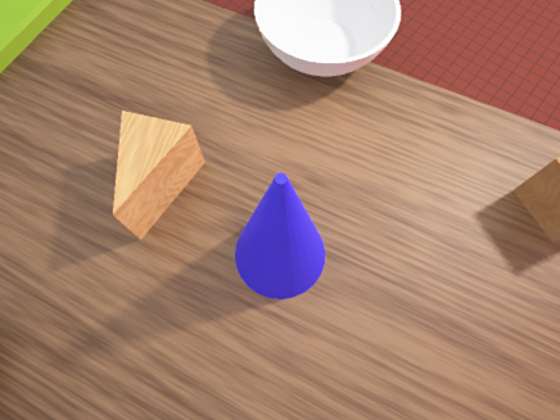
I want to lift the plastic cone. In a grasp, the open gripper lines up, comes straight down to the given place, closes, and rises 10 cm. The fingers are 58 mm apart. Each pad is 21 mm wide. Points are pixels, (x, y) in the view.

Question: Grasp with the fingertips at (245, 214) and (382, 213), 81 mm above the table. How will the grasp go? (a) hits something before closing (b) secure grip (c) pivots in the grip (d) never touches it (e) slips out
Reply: b
